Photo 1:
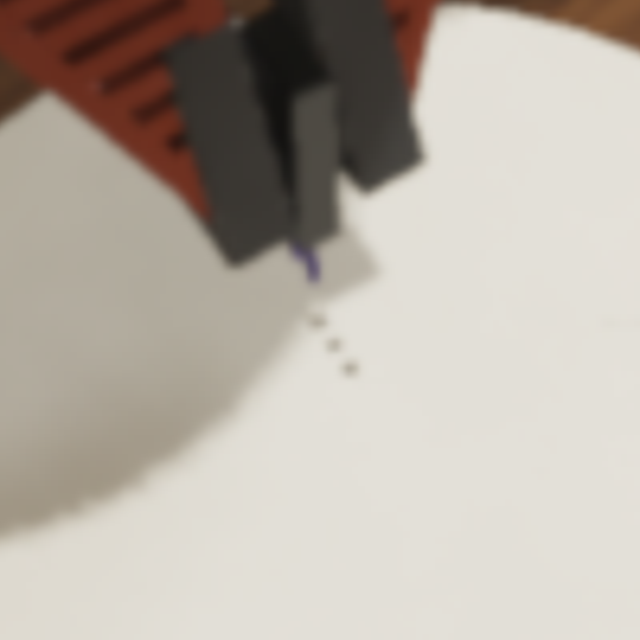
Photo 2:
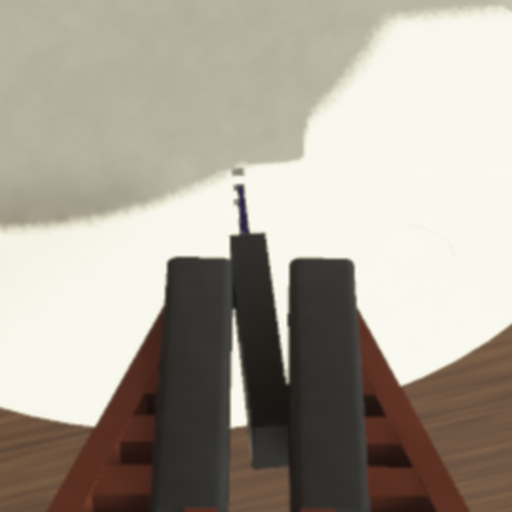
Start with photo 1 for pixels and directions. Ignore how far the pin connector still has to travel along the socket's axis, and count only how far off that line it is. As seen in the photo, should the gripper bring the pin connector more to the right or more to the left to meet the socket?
It should bring it more to the right.
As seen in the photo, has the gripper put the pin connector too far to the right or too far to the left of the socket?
It has put it too far to the left.
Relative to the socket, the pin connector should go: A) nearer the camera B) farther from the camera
A
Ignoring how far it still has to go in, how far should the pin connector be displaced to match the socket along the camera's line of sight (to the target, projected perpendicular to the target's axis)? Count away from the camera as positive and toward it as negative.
-4.3 mm
